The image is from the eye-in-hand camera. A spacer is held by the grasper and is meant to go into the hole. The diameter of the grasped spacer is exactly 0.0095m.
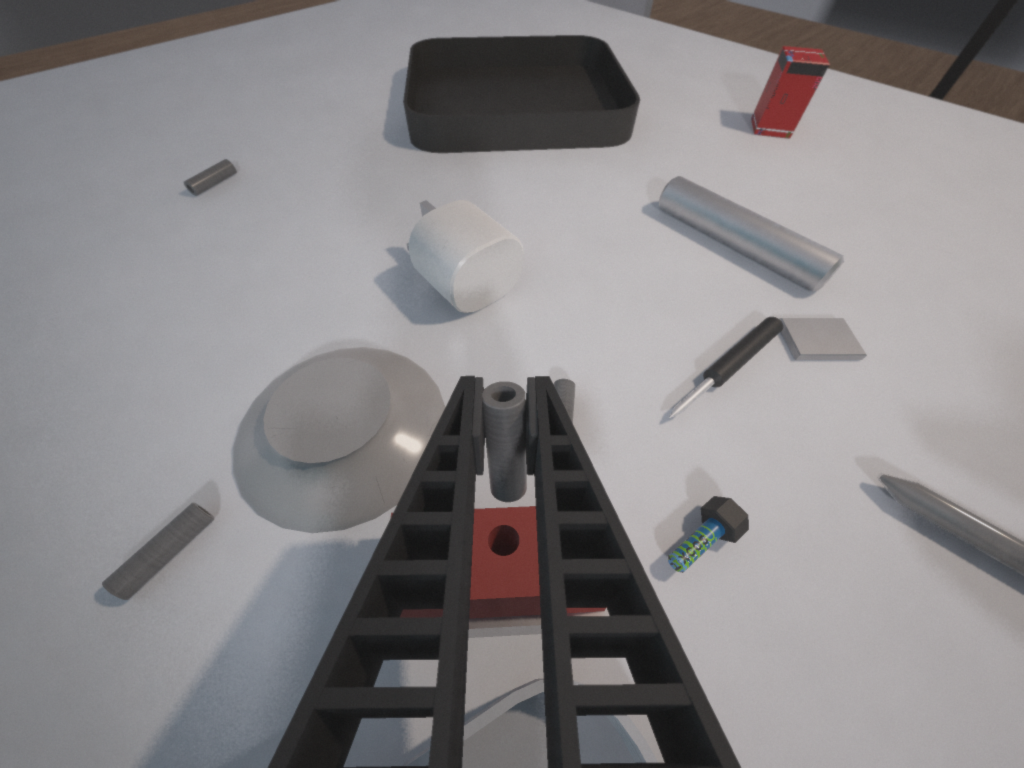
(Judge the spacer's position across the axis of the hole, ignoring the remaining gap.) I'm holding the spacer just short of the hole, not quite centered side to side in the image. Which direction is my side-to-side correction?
Leftward.
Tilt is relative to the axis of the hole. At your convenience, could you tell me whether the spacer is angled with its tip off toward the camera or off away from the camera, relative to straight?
Toward
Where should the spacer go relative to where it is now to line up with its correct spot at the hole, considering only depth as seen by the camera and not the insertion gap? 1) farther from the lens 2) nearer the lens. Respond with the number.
2
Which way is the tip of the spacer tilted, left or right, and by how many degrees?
Right, 2 degrees
